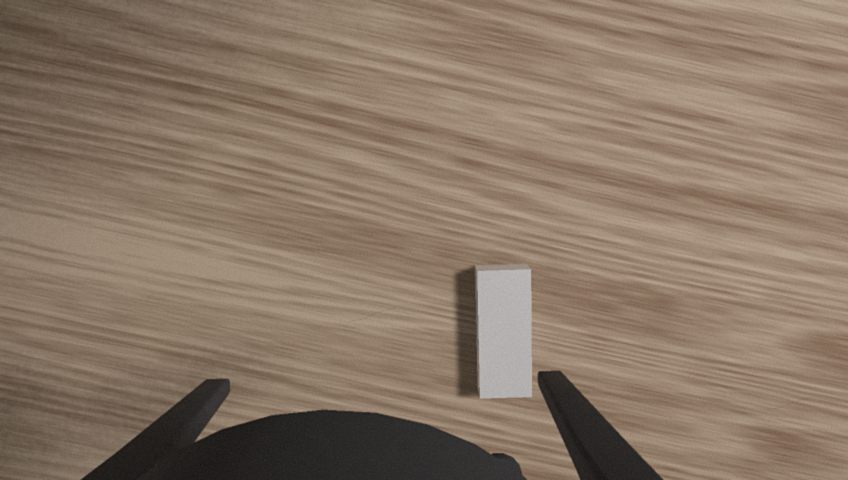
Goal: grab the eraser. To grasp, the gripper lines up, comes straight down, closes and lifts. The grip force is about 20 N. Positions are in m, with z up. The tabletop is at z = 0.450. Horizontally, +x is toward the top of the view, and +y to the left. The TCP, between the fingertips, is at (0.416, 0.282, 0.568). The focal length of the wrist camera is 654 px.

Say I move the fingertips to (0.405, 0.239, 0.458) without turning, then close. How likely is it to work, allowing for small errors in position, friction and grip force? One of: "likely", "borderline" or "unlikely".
likely
